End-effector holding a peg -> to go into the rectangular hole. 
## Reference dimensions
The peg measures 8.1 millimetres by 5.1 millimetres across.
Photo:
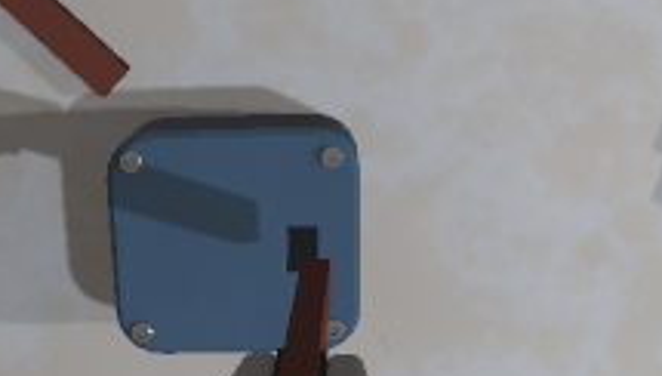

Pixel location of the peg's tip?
[316, 279]

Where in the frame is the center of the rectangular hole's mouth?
[300, 250]

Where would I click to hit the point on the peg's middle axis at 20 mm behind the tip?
[310, 319]

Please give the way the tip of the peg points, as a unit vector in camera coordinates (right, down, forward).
[-0.02, -0.40, 0.91]

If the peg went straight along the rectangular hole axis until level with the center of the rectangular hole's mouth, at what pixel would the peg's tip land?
[318, 249]

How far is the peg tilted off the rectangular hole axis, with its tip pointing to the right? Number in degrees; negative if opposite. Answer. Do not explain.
2

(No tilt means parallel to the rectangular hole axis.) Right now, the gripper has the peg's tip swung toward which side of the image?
Right
